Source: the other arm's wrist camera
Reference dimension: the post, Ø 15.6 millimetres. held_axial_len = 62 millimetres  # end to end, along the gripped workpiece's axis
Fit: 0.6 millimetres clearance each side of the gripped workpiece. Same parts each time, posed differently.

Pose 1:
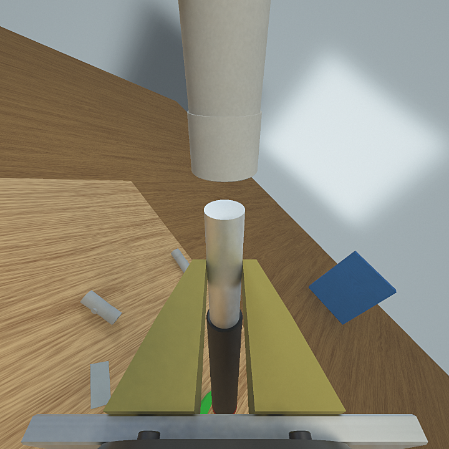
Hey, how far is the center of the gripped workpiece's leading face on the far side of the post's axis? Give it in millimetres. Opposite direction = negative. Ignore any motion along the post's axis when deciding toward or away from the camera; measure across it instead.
0.0
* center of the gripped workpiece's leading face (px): [224, 169]
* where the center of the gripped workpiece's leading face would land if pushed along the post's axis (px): [224, 209]

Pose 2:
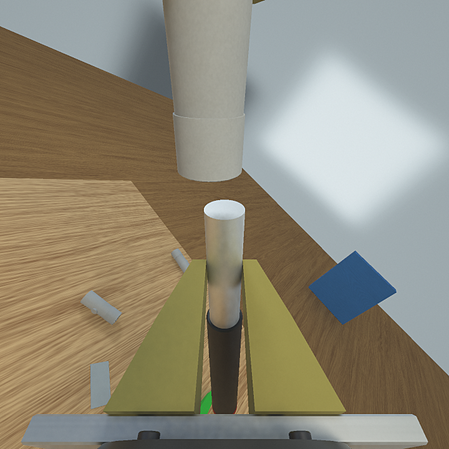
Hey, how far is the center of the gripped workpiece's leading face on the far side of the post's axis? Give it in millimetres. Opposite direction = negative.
2.2
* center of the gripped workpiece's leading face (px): [209, 170]
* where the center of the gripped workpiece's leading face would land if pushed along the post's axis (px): [211, 206]

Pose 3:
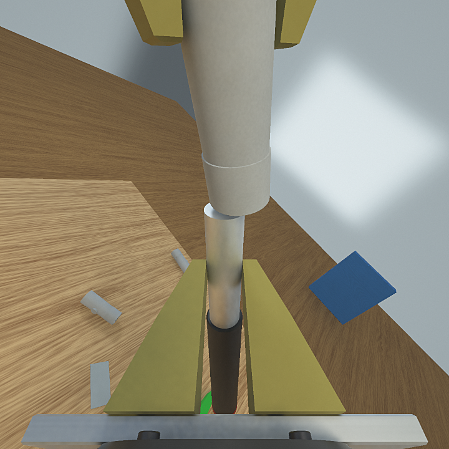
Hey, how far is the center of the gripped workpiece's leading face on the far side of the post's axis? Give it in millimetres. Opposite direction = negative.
1.8
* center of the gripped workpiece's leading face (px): [239, 197]
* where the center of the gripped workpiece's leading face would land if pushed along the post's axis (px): [238, 207]

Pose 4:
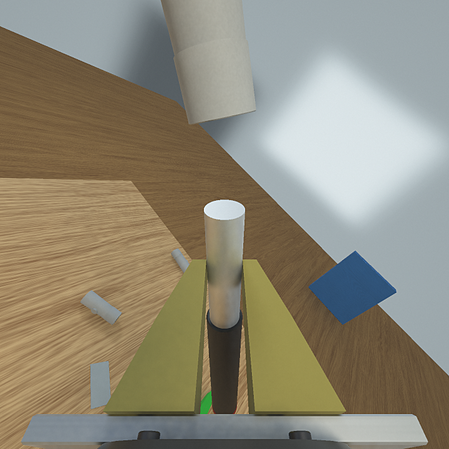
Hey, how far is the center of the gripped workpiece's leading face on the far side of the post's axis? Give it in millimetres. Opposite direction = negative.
6.1
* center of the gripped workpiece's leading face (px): [222, 117]
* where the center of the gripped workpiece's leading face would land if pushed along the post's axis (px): [222, 201]

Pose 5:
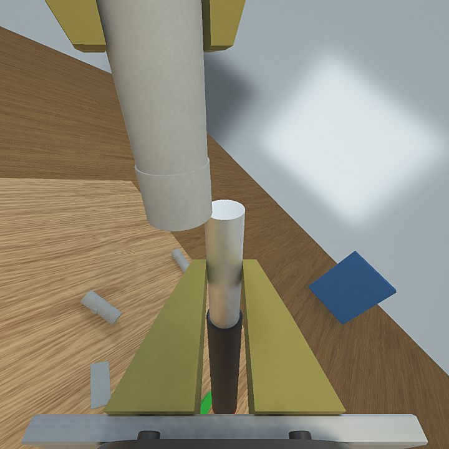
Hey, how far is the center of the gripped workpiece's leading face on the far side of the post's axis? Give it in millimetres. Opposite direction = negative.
-5.6
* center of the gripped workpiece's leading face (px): [180, 213]
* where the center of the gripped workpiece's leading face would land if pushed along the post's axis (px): [180, 219]

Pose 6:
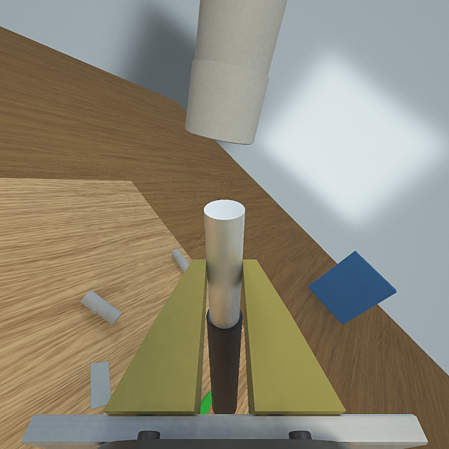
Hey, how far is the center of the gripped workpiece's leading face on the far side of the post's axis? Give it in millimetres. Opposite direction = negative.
1.5
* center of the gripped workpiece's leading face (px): [219, 136]
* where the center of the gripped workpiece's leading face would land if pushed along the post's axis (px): [220, 207]

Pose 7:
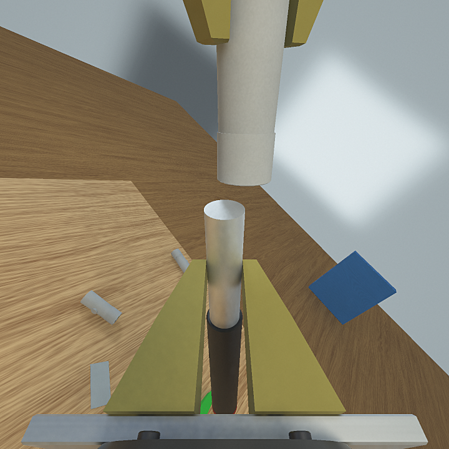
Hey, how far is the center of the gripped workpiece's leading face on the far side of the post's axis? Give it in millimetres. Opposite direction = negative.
15.3
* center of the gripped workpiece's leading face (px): [243, 179]
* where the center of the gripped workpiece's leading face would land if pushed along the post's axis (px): [243, 192]

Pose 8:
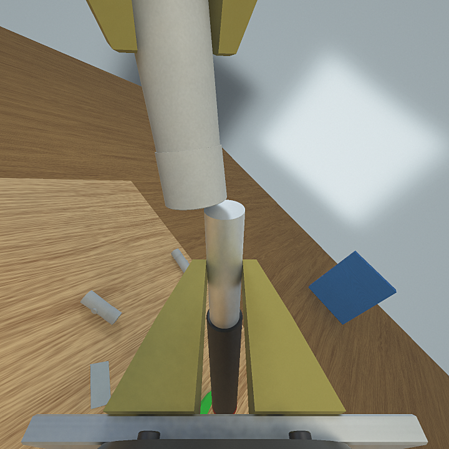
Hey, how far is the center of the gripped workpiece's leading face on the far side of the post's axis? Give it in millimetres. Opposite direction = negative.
-0.5
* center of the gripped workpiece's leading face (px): [196, 200]
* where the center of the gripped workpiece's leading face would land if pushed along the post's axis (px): [197, 210]
